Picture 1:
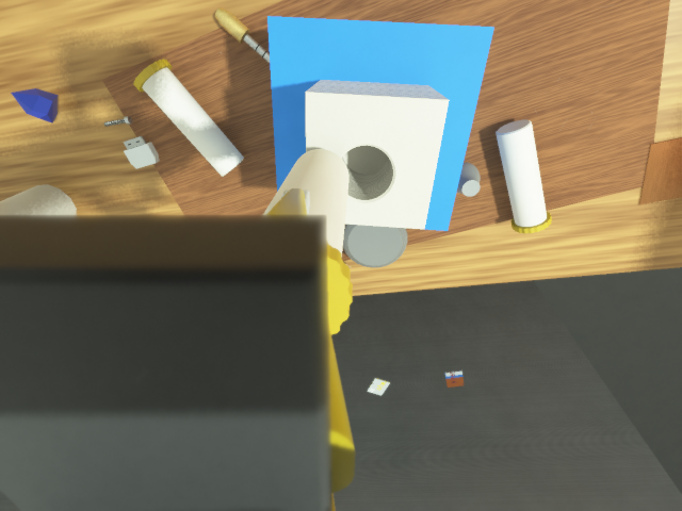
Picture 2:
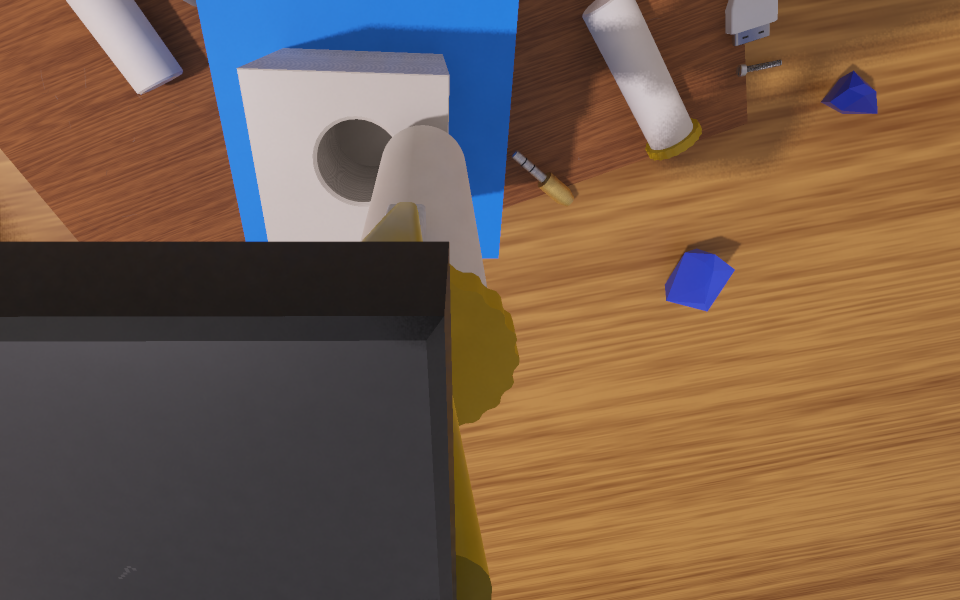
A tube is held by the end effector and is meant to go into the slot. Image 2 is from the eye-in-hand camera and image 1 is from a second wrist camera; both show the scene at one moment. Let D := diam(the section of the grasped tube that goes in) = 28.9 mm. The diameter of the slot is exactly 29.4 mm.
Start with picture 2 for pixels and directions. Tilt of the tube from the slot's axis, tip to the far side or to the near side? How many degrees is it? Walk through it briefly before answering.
Tip at (423, 167)
20 mm back along its center line: (422, 189)
If it were straight, that would be at (424, 186)
The difference has a component of 2.5 px to the far side
At about 3.12 px/mm, that's 2.5 / 3.12 = 0.8 mm
Its back end leans asin(0.8 / 20) = 2° that way, so its tip points to the near side
Answer: 2 degrees to the near side
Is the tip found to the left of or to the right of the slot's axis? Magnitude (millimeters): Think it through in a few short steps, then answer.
Tip at (423, 167), slot at (359, 163)
Gap along the axis ≈ 6.0 mm
Pushed straight in, it lands at (423, 162)
Its miss has a component of 63.1 px right
Scale that way ≈ 2.9 px/mm
Offset = 63.1 / 2.9 = 21.8 mm
Answer: 21.8 mm right
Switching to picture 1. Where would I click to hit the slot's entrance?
(364, 174)
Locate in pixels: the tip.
(320, 177)
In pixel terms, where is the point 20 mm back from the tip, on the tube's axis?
(316, 190)
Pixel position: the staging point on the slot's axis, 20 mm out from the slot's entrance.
(364, 188)
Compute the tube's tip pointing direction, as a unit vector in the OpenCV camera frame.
[0.05, -0.49, 0.87]
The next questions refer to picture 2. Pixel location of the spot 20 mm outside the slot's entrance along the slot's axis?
(352, 182)
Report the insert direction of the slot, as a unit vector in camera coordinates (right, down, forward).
[-0.08, -0.52, 0.85]
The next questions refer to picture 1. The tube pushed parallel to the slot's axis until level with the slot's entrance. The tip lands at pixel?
(322, 173)
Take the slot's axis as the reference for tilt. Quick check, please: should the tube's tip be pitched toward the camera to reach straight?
Yes
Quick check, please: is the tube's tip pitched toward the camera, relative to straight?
No
